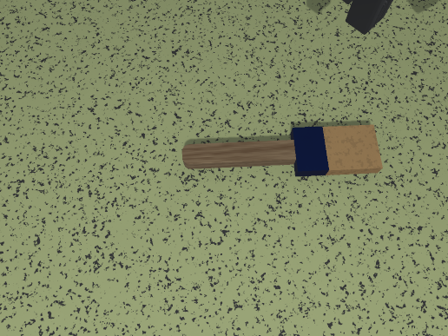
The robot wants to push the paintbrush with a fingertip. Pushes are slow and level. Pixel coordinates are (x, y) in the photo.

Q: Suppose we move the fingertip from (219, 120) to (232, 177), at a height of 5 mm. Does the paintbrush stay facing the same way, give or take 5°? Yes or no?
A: No

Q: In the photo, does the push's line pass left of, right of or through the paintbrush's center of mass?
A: Left of it

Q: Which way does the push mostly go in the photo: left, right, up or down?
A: down
